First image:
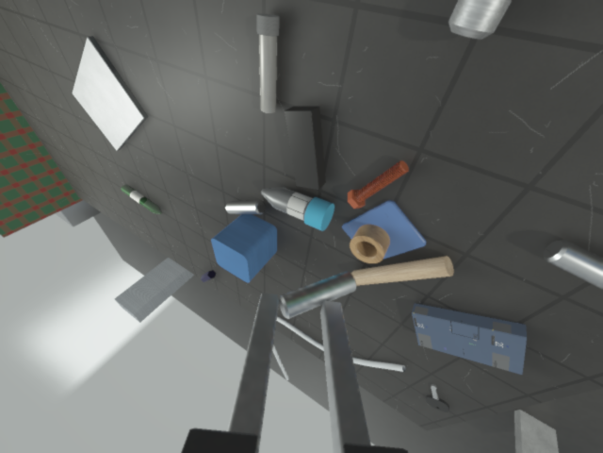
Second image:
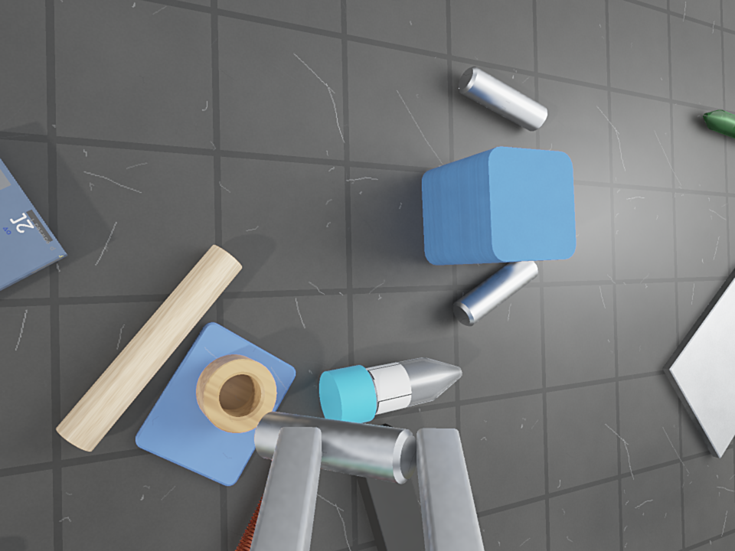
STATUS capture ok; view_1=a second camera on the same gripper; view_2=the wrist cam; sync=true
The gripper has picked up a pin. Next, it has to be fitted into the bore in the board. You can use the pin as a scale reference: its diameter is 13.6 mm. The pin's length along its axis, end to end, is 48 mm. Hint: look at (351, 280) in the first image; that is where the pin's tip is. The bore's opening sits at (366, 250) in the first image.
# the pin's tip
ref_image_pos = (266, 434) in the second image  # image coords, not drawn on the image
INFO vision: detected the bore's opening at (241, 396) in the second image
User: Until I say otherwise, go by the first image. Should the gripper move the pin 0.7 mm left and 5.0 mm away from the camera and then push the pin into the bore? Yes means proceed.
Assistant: No. Tilt the pin's rear end 33° right, pivoting on its tip. Then make that move, and slide it straight in.
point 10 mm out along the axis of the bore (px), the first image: (361, 259)
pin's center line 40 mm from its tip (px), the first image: (294, 302)
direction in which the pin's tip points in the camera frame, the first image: [0.90, -0.24, 0.37]
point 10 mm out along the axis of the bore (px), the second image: (248, 401)
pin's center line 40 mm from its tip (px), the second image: (382, 452)
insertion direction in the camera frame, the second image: [-0.45, 0.02, 0.89]
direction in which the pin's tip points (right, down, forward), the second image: [-0.87, 0.02, 0.49]
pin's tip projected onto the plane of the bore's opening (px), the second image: (239, 410)
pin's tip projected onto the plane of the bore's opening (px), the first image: (369, 246)
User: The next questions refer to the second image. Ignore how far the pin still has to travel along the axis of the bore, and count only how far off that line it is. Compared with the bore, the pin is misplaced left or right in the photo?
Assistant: Left
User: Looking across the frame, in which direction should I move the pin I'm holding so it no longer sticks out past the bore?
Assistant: To the right.
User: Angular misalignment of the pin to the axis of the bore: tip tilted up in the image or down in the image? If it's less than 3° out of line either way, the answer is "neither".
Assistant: neither
